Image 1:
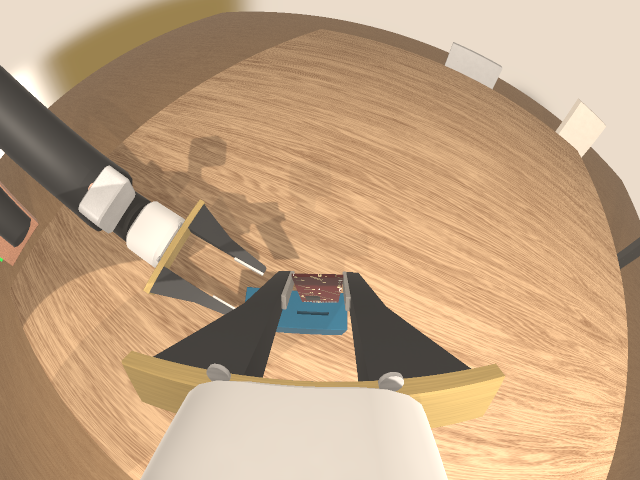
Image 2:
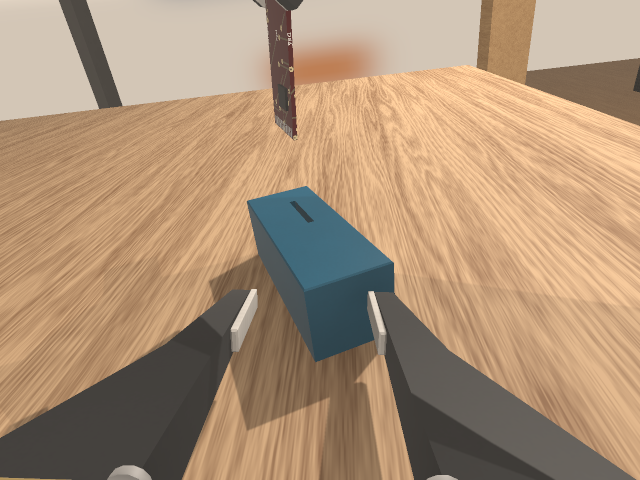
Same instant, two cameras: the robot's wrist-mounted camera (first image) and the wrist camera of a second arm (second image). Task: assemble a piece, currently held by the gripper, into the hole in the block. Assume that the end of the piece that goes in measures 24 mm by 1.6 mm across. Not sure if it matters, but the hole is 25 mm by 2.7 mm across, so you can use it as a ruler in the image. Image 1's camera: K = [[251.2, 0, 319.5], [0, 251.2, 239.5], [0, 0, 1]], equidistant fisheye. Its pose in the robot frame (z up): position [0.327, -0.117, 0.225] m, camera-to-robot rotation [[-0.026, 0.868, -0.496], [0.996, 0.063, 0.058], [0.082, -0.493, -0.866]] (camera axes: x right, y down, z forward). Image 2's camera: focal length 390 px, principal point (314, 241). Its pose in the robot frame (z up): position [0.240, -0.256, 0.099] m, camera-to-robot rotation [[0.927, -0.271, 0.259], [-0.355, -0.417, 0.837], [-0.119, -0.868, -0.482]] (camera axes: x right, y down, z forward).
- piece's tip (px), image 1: (320, 301)
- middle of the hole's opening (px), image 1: (312, 313)
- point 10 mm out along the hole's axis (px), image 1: (313, 310)
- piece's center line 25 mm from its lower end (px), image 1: (319, 291)
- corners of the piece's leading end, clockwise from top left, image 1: (302, 299), (338, 300), (338, 302), (302, 302)
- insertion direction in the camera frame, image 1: [-0.08, 0.49, 0.87]
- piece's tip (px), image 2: (285, 131)
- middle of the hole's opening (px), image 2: (301, 211)
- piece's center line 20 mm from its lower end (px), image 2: (282, 77)
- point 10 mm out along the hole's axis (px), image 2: (297, 189)
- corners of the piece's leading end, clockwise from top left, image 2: (275, 123), (278, 122), (297, 140), (293, 140)
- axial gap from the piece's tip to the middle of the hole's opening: 34 mm
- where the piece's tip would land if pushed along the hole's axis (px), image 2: (297, 209)
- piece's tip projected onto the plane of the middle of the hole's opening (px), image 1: (316, 312)

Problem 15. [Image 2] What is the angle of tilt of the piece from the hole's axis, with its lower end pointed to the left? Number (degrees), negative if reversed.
5

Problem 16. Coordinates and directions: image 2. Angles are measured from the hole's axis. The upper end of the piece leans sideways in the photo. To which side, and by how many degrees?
Right, 5°

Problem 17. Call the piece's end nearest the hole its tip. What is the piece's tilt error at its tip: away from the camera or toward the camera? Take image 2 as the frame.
The tip is off by 5° away from the camera.

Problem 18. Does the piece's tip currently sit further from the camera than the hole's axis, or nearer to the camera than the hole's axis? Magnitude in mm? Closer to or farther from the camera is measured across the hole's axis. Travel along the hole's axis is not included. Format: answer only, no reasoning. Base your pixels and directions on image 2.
3 mm further

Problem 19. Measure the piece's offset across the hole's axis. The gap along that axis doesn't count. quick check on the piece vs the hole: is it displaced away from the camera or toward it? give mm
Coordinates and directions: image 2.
away from the camera, 3 mm
